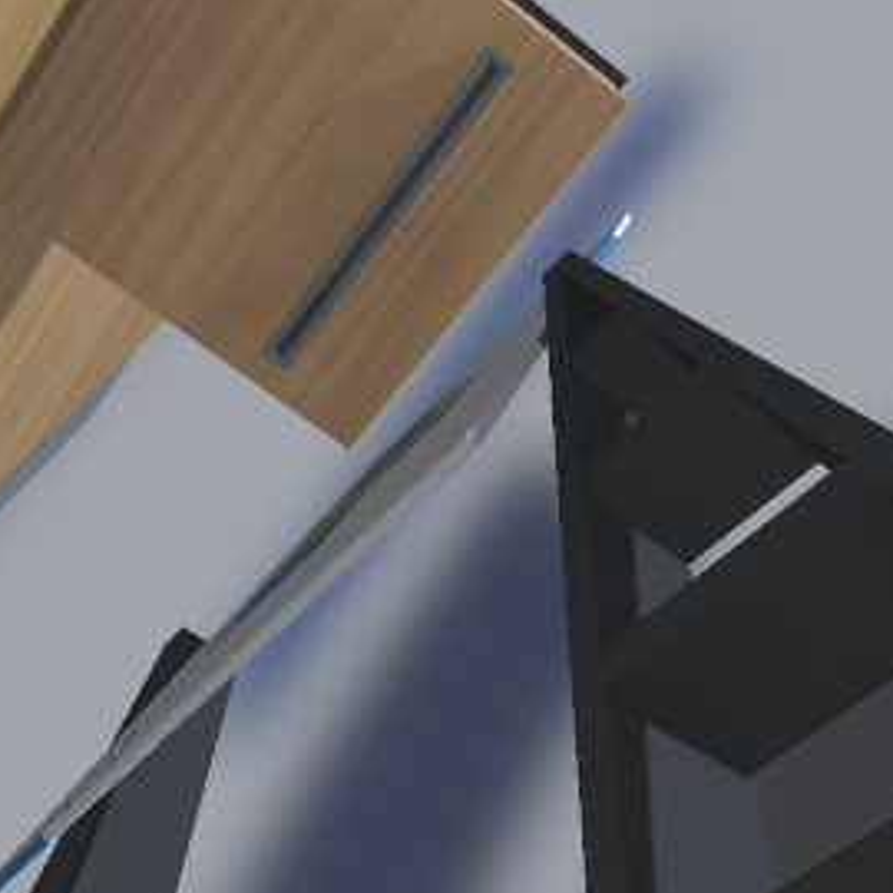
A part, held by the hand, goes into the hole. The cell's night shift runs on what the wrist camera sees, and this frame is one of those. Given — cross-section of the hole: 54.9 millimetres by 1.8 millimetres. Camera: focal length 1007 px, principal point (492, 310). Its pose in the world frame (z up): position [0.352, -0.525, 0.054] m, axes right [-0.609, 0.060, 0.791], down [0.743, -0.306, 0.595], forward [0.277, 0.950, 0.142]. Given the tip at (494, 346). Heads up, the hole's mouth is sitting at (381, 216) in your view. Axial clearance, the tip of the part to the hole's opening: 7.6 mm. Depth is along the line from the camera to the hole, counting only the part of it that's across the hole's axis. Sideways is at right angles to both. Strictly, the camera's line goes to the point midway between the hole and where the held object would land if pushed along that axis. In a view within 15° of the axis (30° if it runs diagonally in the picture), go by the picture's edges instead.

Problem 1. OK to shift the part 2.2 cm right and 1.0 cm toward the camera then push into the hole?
No. That move goes the wrong way. Tilt the part's rear end 11 degrees right, pivoting on its tip. Twist it 6 degrees counterclockwise, as seen from its rear end. Move the part 2.2 cm left and 1.0 cm toward the camera. Then slide it straight in.
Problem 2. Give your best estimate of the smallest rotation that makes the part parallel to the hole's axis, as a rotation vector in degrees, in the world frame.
[-10, 0, -4]
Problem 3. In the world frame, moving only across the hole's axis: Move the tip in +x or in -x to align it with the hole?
-x
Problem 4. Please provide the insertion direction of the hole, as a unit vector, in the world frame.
[0.02, 1.00, 0.00]
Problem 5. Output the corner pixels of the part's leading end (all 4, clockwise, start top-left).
(379, 453), (620, 220), (624, 225), (383, 458)
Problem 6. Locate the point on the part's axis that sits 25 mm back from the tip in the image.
(447, 401)
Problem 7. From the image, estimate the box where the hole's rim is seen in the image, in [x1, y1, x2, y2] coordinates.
[275, 64, 498, 354]
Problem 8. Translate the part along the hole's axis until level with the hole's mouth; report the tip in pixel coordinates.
(497, 329)
